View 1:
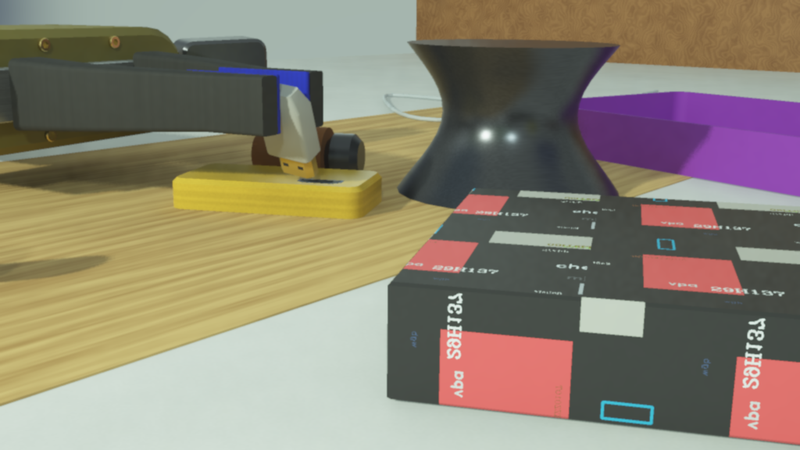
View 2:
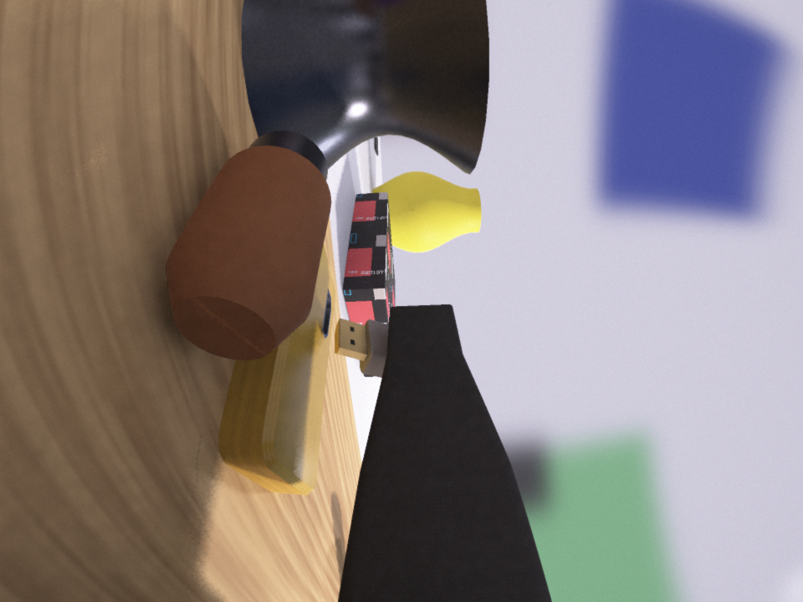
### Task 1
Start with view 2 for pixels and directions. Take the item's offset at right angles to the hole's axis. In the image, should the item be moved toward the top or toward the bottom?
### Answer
Top
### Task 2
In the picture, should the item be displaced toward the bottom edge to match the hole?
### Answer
No
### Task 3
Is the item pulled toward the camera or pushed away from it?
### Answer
pulled
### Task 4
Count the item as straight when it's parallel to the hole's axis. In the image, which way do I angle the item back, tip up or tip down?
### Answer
Tip down
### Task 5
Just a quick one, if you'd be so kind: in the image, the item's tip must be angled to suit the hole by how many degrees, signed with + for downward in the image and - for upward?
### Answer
+17°
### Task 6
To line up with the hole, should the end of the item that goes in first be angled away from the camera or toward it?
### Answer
away
